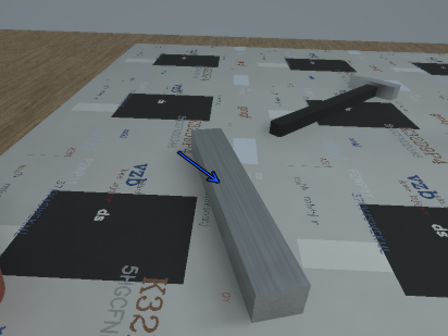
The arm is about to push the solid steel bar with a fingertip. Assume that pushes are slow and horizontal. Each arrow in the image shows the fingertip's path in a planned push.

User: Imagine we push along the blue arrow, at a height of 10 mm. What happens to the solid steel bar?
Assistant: It slides, and turns clockwise by about 15° (seen from above).
